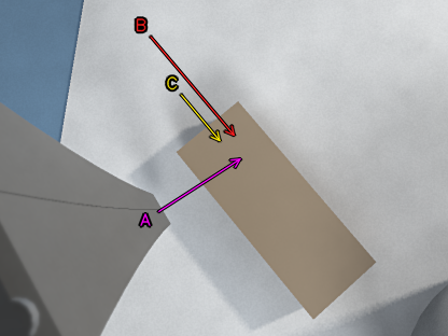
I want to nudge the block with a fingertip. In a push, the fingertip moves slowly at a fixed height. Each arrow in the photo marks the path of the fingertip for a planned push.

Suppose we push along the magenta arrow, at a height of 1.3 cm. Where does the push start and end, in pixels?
From [158, 211] to [240, 159]

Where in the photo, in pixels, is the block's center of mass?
[274, 205]

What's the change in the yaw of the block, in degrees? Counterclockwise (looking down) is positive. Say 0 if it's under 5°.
-22
